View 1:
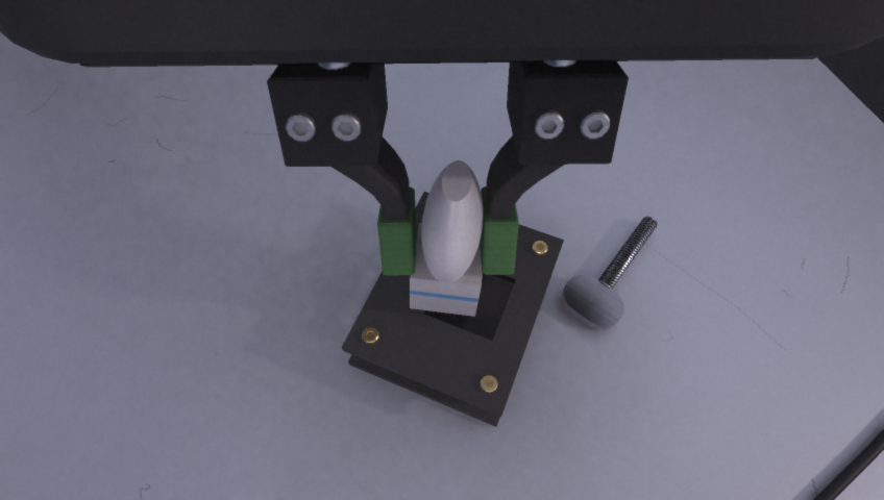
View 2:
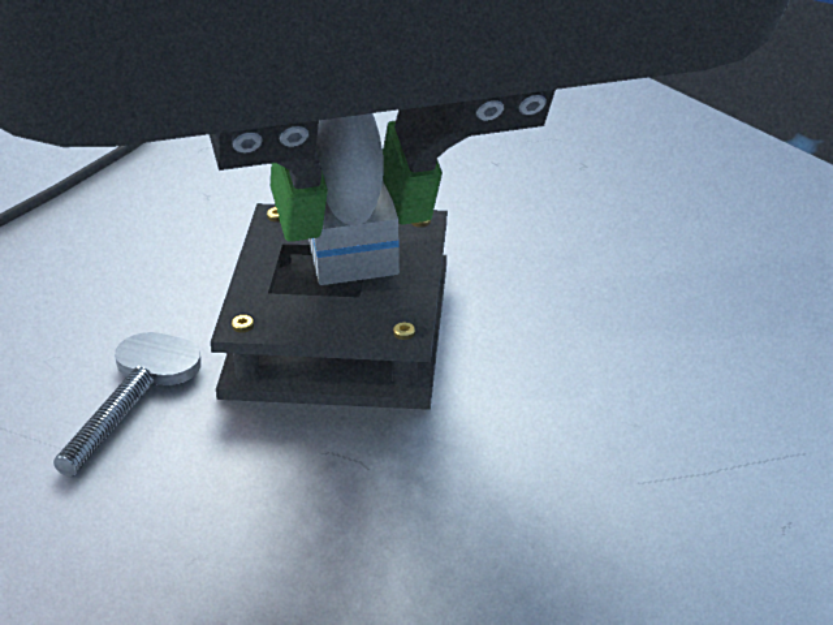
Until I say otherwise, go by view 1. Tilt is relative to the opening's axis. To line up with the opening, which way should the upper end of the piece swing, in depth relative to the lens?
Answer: Toward the lens

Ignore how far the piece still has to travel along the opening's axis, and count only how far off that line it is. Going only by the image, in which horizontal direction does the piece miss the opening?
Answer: Leftward

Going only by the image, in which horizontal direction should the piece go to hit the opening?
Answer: Rightward

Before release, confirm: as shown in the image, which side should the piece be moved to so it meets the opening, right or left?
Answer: Right

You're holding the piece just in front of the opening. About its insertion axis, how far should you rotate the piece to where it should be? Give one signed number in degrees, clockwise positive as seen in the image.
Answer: +16.0°

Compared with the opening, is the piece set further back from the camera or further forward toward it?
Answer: Further back

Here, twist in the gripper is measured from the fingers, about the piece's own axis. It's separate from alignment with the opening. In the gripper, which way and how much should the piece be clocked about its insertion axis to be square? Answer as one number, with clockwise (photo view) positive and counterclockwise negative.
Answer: -6.3°

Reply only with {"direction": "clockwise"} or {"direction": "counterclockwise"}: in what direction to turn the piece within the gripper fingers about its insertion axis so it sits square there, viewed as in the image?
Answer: {"direction": "counterclockwise"}

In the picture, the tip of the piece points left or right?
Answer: left

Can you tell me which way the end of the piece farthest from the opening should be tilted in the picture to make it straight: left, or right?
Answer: Left
